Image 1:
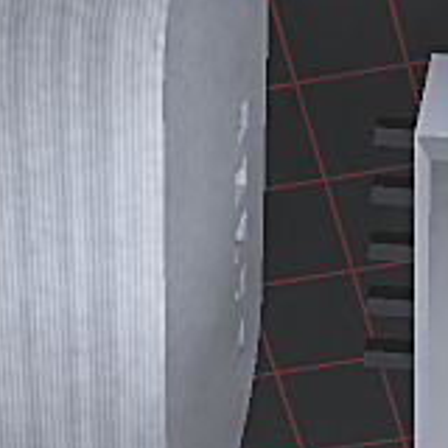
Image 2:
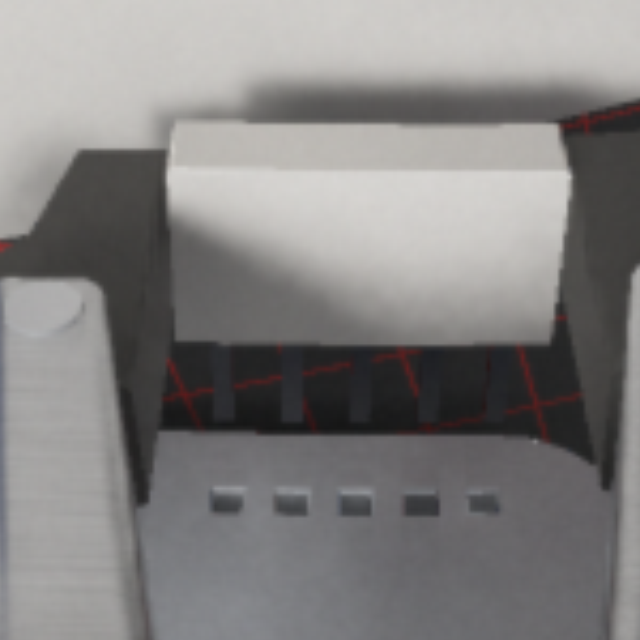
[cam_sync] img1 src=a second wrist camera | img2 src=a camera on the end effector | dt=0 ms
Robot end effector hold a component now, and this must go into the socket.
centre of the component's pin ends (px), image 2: x=359, y=416
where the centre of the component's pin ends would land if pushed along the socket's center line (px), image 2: x=355, y=500

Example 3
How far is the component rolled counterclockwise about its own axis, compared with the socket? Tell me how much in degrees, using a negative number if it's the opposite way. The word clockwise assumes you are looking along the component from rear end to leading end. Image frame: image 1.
0
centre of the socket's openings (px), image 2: x=356, y=502
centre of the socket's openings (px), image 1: x=240, y=236
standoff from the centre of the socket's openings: 9.8 mm
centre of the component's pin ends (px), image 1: x=370, y=244
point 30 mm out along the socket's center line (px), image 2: x=367, y=212
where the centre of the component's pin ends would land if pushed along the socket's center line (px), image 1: x=241, y=234
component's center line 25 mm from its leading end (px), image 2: x=368, y=151

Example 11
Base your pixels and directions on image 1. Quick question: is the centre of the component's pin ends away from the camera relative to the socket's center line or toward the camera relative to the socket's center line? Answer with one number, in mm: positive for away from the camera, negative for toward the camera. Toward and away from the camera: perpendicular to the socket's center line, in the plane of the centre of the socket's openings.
+0.2
